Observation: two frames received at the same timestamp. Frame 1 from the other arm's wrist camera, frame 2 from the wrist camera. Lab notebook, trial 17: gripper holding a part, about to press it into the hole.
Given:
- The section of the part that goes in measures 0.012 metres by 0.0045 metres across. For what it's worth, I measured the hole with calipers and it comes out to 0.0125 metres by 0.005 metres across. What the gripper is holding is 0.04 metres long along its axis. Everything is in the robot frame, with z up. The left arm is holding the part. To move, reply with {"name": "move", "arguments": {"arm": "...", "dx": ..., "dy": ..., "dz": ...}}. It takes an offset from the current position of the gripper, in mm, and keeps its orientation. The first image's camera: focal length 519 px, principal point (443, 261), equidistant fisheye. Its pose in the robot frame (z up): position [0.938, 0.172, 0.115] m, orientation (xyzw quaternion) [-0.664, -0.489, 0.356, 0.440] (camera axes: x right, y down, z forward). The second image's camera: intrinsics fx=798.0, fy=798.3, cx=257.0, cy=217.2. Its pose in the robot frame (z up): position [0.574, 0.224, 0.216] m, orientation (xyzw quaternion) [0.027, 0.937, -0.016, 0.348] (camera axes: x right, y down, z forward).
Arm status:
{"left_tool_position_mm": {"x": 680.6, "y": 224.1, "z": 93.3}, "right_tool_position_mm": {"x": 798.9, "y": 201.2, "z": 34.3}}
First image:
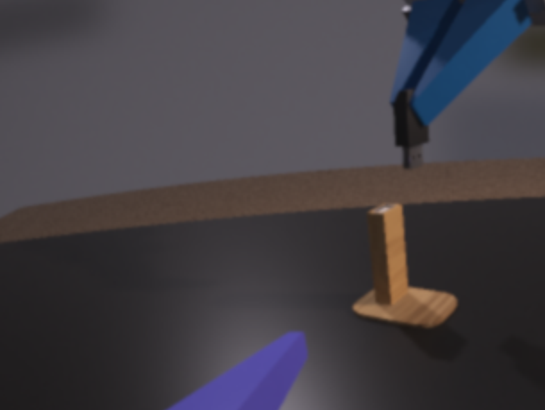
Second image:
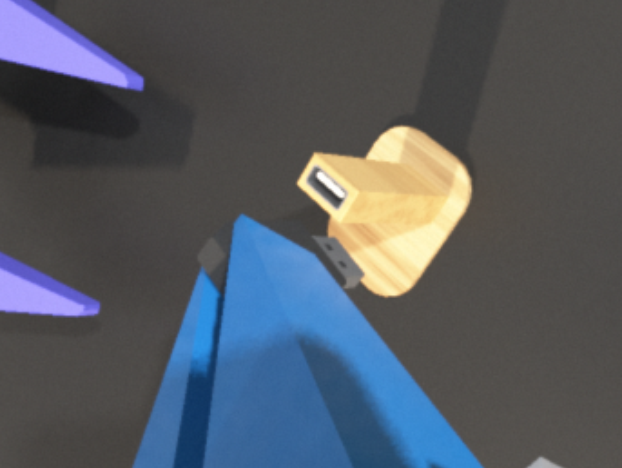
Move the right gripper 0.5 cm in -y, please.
{"name": "move", "arguments": {"arm": "right", "dx": 0.0, "dy": -5.0, "dz": 0.0}}
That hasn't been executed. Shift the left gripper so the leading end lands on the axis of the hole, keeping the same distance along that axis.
{"name": "move", "arguments": {"arm": "left", "dx": 15.8, "dy": -19.0, "dz": 0.0}}
